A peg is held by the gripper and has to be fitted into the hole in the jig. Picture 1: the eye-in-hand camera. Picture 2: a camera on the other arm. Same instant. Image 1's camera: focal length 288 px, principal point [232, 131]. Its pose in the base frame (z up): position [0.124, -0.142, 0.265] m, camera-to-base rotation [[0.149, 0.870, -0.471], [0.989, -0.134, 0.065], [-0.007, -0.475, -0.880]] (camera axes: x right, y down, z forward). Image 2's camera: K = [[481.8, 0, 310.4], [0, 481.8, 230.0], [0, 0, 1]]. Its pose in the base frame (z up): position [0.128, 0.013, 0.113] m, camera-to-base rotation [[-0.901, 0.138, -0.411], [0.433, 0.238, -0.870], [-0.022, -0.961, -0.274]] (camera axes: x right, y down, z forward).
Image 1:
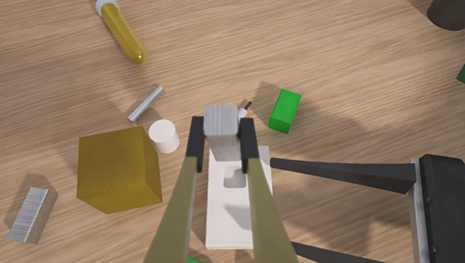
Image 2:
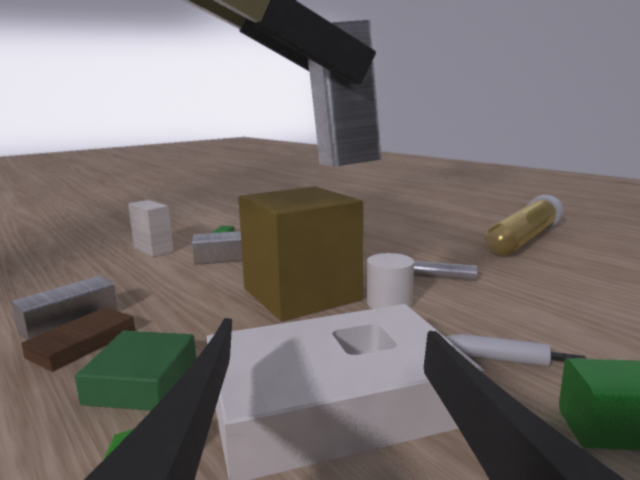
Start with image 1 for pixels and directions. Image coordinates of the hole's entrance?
[234, 176]

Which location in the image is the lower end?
[228, 148]

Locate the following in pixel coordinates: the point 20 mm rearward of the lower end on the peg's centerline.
[225, 137]

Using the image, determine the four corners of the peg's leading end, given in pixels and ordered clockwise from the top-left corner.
[215, 136], [241, 136], [242, 161], [214, 161]

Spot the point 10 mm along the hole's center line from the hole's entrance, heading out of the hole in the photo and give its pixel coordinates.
[234, 172]

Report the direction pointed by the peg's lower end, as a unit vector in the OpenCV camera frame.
[0.08, 0.41, 0.91]

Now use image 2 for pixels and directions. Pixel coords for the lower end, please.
[349, 161]

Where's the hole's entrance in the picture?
[363, 338]

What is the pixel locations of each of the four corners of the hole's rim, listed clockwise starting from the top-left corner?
[329, 331], [377, 323], [400, 347], [348, 356]

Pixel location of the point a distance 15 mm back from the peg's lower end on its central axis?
[345, 118]

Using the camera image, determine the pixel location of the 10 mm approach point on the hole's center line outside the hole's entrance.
[364, 314]

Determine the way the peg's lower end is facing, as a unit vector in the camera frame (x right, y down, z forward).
[0.12, 0.97, 0.23]

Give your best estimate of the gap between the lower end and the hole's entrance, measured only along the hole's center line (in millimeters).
67.5

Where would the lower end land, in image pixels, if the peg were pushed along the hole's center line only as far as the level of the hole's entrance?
[349, 335]

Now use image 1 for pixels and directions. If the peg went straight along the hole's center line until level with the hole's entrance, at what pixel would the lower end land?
[229, 181]

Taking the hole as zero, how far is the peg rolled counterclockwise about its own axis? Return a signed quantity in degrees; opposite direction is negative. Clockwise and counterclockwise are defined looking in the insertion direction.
0

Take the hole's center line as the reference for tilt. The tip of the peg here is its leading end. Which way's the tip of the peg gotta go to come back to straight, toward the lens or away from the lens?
Toward

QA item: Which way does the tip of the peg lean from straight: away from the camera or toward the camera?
The tip leans 4° away from the camera.

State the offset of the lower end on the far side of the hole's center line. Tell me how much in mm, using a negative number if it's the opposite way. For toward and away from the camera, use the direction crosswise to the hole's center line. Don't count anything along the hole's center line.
-3.9

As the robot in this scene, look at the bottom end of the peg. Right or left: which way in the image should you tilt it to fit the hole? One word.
left

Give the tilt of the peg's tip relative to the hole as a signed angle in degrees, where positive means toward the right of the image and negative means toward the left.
+4°

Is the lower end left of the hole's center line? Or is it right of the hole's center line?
Left

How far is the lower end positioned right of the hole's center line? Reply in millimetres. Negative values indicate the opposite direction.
-4.5
